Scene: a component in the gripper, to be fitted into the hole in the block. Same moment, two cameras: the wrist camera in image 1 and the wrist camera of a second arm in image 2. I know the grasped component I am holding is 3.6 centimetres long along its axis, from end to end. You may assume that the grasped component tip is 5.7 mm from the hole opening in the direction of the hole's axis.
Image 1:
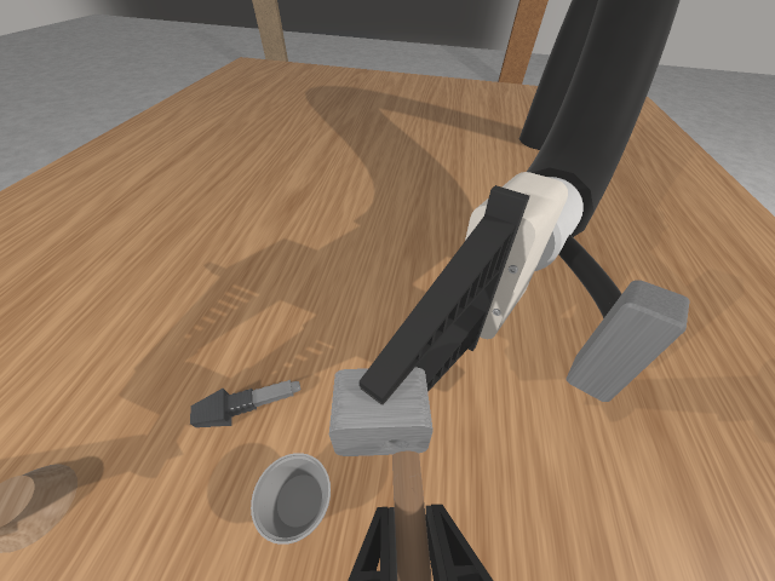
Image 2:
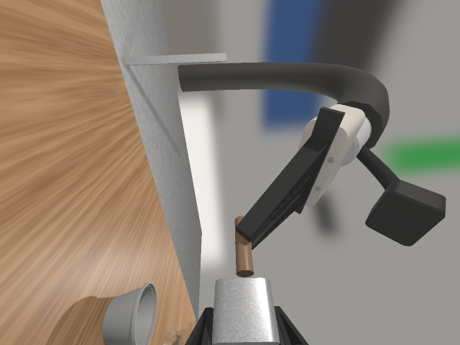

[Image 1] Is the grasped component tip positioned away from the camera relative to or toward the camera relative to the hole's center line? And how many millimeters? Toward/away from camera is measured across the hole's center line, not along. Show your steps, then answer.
Image 1: leading end at [405, 455], hole at [395, 445]
Image 2: leading end at [245, 273], hole at [236, 287]
Let g be the gap along the axis, d the offset away from image 1's camera, and s the offset to the right in image 1
s ≈ 3.5 mm
In image 1 it looks 3.7 mm out along the axis: 0.94 g + 0.33 d = 3.7
In image 2 it looks 5.2 mm across the axis (right is positive): -1.0 d + 0.08 s = 5.2
Solving: g = 5.7 mm, d = -4.9 mm
Answer: Toward, 4.9 mm
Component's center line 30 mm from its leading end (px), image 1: [413, 565]
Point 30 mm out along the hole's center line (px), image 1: [400, 543]
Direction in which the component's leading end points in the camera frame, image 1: [-0.04, -0.71, 0.70]
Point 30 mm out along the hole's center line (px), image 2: [234, 237]
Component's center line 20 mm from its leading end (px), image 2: [243, 240]
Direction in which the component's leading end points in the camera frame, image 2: [0.01, 0.66, -0.75]
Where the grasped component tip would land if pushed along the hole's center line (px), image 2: [245, 285]
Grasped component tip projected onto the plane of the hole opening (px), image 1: [404, 439]
